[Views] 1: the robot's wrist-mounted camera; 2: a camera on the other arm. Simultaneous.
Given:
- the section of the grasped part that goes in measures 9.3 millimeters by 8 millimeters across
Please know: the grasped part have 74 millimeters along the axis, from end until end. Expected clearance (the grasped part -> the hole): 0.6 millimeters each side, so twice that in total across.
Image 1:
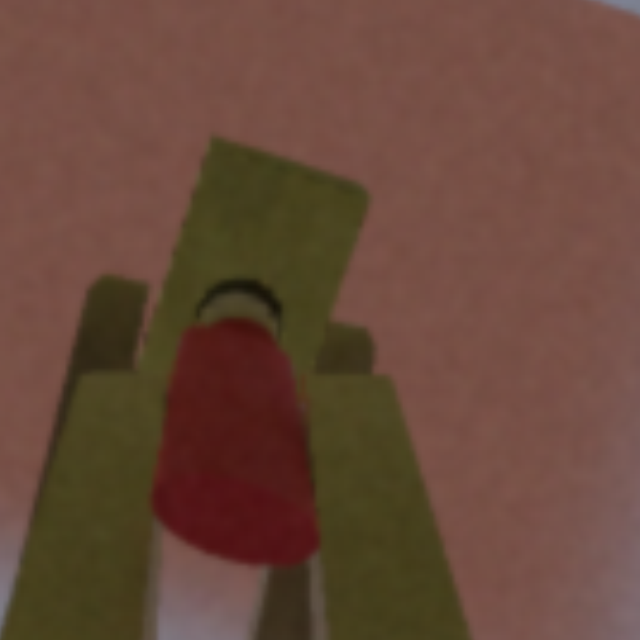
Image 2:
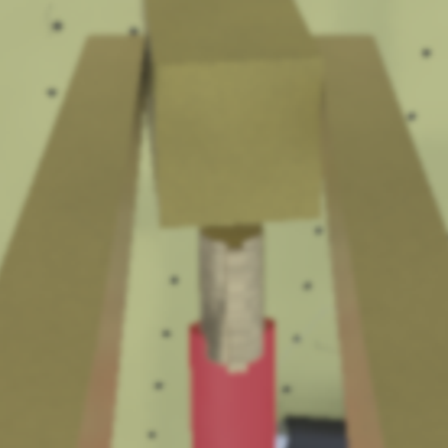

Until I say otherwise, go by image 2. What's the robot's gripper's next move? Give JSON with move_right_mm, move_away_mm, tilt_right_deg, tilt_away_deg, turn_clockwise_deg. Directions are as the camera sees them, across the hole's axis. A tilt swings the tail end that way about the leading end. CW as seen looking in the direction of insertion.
{"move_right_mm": -0.4, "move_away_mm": -0.2, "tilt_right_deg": 0, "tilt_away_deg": 0, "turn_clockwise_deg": 0}
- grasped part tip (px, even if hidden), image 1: [236, 331]
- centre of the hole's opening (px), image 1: [240, 321]
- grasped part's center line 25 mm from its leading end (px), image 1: [236, 377]
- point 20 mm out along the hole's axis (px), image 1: [240, 354]
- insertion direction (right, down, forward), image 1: [-0.01, -0.17, 0.99]
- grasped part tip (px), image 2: [231, 227]
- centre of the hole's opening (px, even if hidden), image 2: [226, 167]
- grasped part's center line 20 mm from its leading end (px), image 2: [232, 371]
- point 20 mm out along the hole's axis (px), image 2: [228, 316]
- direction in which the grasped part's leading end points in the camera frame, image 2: [-0.01, -0.94, -0.35]
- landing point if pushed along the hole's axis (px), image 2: [230, 166]
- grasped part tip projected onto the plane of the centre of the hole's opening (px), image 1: [236, 319]
